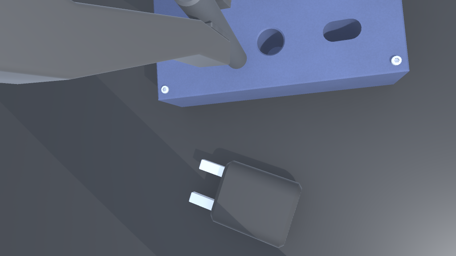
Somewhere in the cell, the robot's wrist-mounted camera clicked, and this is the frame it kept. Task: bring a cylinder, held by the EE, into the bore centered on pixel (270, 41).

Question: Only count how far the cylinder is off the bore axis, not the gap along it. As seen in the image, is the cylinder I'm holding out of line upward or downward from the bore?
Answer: downward
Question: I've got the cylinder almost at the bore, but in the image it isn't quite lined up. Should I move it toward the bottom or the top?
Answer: top
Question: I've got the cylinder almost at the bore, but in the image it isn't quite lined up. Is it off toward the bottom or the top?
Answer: bottom
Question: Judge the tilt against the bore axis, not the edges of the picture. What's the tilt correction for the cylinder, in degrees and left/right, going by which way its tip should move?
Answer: 2.7° right
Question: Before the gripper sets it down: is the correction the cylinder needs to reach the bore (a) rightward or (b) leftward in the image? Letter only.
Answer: a
